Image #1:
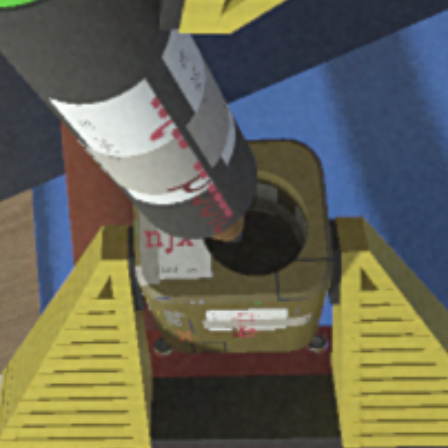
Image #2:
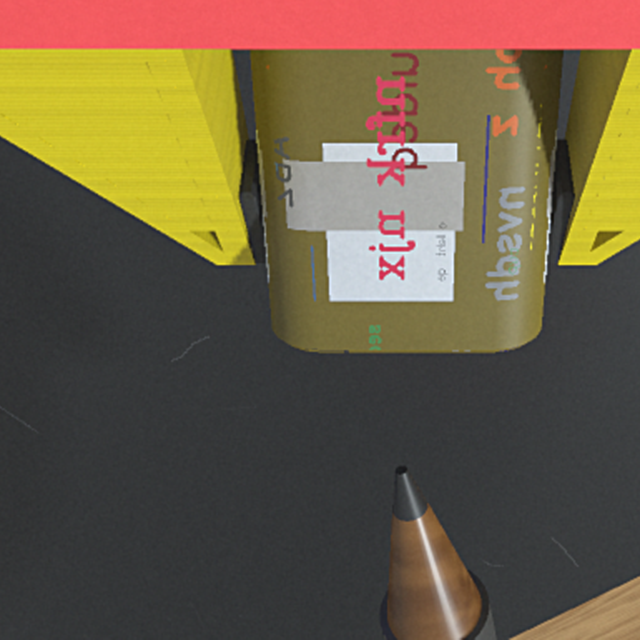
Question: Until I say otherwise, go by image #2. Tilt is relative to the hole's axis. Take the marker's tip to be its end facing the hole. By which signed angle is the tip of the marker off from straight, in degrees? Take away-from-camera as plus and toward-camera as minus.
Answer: -2°

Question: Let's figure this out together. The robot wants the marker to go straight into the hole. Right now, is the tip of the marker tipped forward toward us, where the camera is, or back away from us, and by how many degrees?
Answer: Forward toward us, 2 degrees.

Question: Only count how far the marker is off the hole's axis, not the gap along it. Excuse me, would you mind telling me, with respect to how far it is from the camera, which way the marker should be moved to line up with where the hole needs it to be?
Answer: Farther from the camera

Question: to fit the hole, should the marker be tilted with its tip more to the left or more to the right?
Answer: right

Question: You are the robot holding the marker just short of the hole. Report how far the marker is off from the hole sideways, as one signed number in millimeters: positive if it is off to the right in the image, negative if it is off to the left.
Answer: +3.1 mm

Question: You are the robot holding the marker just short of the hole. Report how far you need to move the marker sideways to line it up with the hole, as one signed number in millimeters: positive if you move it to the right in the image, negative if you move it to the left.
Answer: -3.1 mm

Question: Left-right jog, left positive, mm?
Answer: 3.1 mm
